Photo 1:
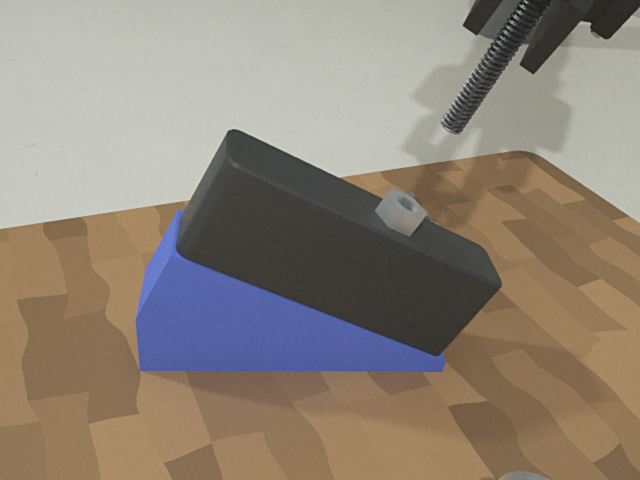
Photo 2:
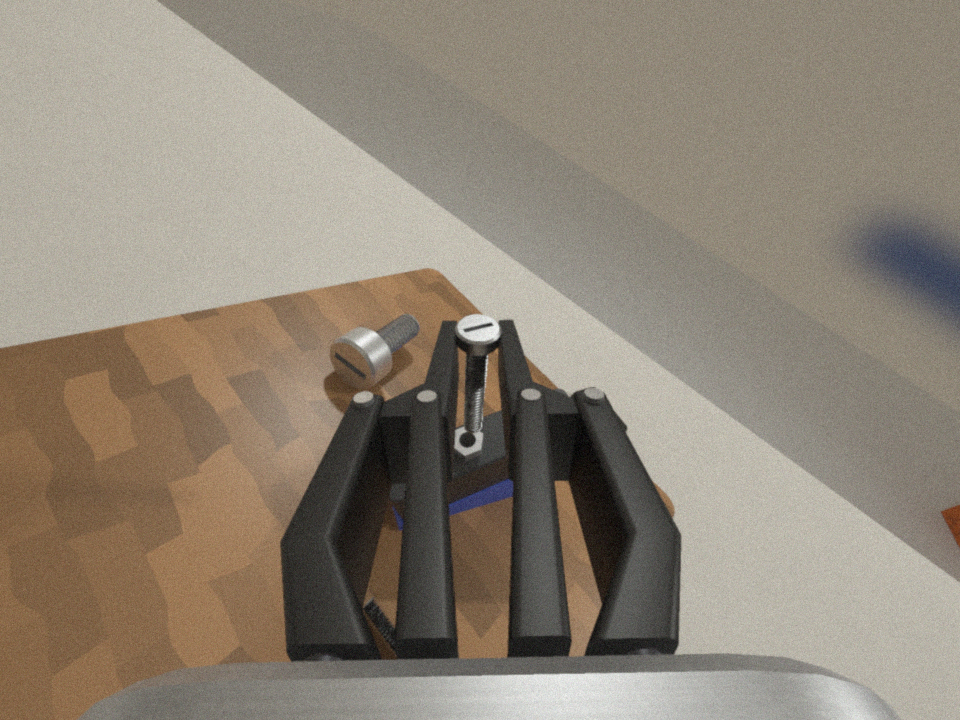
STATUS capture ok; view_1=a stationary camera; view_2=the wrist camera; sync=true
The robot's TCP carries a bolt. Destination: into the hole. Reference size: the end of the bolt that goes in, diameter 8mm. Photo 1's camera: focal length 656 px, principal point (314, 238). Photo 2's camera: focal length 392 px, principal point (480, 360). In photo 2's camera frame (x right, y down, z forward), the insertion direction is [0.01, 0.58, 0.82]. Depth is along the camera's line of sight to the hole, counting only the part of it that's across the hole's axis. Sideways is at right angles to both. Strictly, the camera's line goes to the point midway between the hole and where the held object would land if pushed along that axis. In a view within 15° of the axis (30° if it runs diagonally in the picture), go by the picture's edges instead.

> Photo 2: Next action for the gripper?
Tilt the bolt's tail end 3.8° to the left and 9.7° nearer to the camera, pivoting on its tip. Move the bolt 0.3 cm to the left and 0.6 cm further from the camera. Then push it straight in.
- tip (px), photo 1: (450, 127)
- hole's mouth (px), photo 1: (407, 203)
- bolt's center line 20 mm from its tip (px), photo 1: (485, 75)
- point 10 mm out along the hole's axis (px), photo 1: (424, 180)
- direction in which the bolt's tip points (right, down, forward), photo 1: [-0.41, 0.68, 0.61]
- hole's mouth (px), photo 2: (467, 439)
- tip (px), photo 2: (472, 426)
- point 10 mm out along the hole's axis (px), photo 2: (466, 431)
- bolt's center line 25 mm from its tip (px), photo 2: (474, 387)
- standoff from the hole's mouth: 2.7 cm
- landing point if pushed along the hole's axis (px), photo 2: (473, 451)
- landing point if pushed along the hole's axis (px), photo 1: (401, 192)
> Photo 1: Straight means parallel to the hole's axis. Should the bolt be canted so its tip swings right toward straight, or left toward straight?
Left
